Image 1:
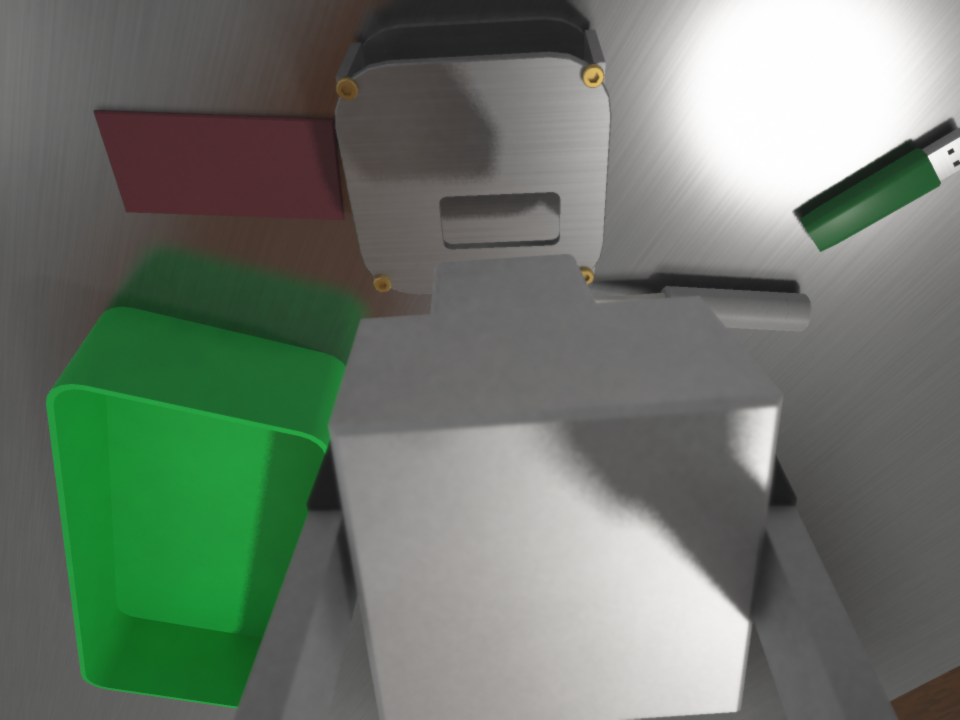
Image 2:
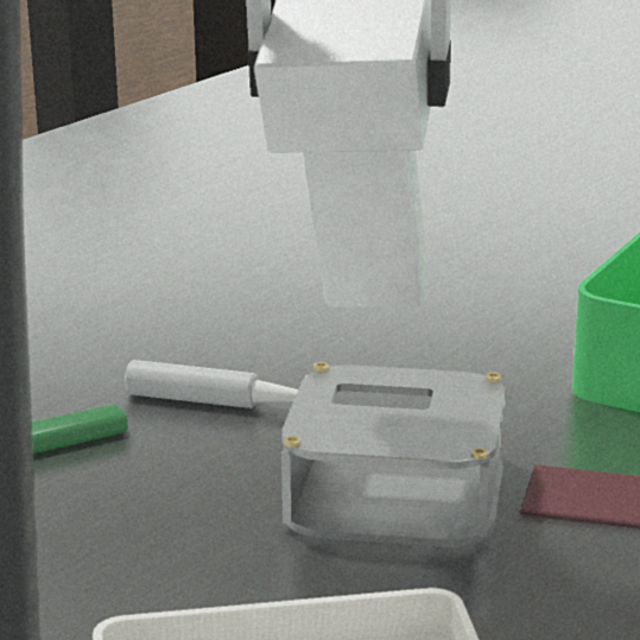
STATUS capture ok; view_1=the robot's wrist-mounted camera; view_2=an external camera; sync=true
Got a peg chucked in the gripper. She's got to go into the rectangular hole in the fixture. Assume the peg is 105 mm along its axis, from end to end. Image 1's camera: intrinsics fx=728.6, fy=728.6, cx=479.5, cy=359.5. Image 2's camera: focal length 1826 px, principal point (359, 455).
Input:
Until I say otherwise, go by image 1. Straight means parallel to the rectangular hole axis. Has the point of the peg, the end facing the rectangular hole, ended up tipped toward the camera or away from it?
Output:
Away from it

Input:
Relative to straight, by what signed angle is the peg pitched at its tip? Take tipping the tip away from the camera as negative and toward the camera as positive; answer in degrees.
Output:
-16°

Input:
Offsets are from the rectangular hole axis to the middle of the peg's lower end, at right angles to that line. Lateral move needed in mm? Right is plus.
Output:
-1.5 mm

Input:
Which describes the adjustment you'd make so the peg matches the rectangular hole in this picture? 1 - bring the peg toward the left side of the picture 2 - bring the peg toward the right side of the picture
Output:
1

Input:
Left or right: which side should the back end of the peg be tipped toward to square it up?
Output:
Left

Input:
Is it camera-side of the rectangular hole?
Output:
Yes.

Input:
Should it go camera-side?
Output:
No.
